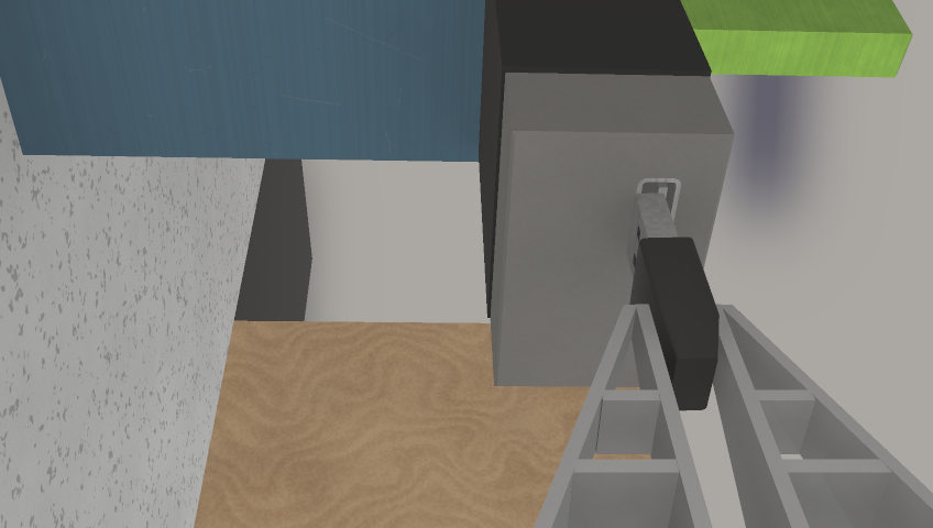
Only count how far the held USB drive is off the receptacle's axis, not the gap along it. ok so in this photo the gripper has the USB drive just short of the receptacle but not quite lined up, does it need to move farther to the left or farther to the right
farther to the right
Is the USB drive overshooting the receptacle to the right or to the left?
left
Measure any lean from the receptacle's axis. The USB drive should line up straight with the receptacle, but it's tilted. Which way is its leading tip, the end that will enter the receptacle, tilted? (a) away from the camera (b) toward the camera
b
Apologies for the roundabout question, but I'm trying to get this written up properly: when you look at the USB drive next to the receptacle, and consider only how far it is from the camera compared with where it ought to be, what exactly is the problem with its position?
It's too far from the camera
